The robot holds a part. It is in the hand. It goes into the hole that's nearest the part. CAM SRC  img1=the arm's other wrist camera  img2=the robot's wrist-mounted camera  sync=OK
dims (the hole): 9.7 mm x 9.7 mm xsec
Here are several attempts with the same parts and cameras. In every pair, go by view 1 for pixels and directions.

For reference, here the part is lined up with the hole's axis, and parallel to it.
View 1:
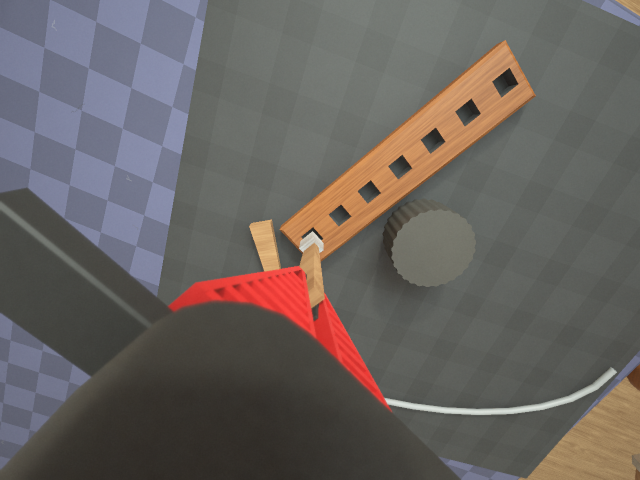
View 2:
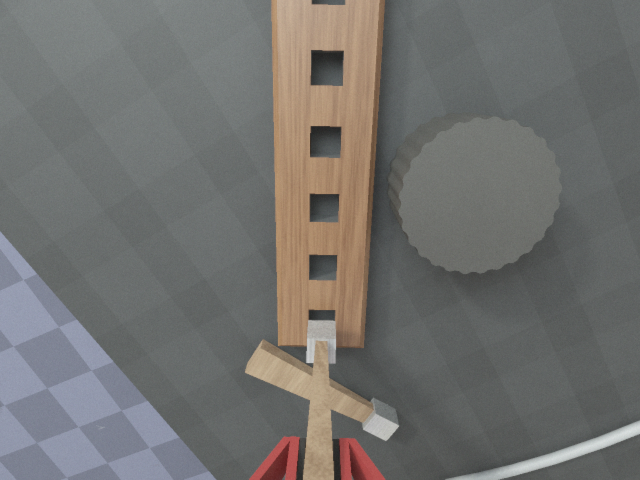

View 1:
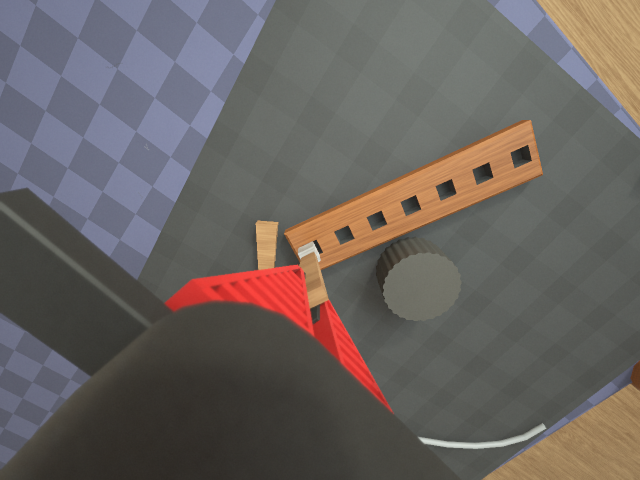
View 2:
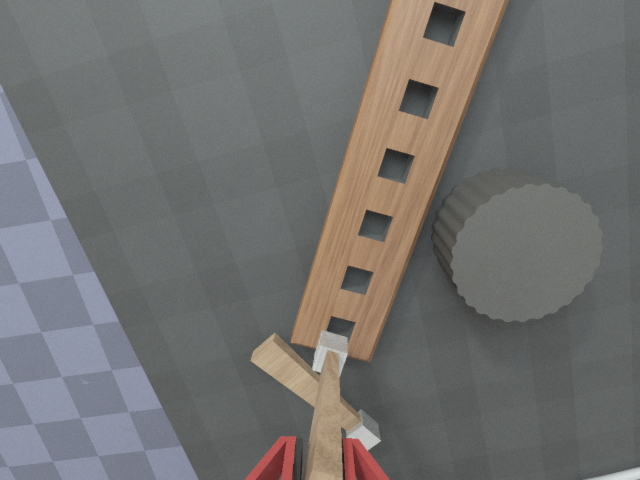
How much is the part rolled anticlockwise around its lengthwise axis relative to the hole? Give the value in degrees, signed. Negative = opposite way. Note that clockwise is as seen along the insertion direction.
0
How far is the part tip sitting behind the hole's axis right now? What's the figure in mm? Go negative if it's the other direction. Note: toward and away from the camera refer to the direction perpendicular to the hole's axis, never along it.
-2.7
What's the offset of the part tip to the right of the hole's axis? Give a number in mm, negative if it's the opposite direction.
-2.2
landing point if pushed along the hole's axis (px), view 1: [309, 244]
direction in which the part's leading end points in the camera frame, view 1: [-0.04, -0.25, 0.97]
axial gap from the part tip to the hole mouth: 10.7 mm
